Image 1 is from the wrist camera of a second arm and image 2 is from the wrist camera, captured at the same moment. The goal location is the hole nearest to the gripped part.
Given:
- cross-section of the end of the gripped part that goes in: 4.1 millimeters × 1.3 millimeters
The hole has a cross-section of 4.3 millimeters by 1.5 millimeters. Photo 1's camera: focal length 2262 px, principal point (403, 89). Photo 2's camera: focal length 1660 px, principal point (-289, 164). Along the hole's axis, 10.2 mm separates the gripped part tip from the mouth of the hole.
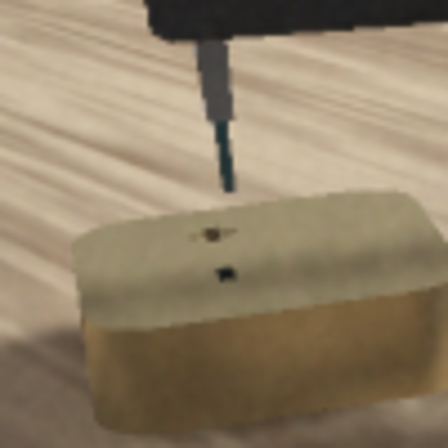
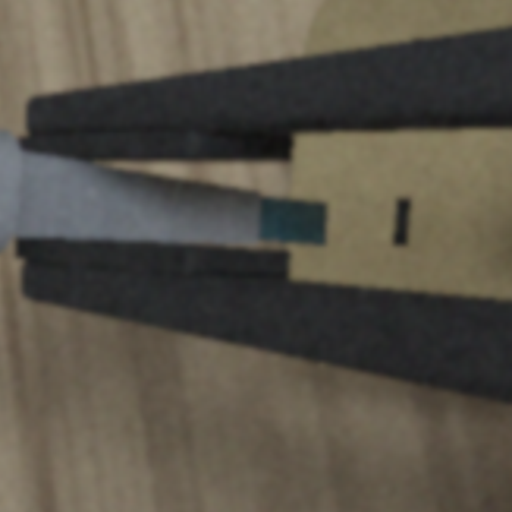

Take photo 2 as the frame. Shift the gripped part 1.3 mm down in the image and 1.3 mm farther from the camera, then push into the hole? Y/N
No. That move goes the wrong way. Swing the gripped part's rear end 3° up in the image, pivoting on its tip. Shift the gripped part 1.3 mm up in the image and 1.3 mm farther from the camera. Then push it straight in.
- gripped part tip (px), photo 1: (228, 186)
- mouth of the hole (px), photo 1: (226, 273)
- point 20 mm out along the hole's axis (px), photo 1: (207, 96)
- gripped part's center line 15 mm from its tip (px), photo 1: (211, 53)
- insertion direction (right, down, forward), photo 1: [0.08, 0.97, 0.24]
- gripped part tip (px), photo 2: (322, 224)
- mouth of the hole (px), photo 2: (401, 222)
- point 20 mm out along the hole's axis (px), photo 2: (228, 195)
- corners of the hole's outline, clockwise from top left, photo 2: (397, 199), (409, 199), (405, 244), (394, 244)
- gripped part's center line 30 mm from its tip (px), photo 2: (37, 196)
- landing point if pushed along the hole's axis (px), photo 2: (409, 237)
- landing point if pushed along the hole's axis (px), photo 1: (238, 276)
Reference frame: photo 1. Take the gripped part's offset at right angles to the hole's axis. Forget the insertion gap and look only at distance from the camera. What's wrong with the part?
Too close to the camera.
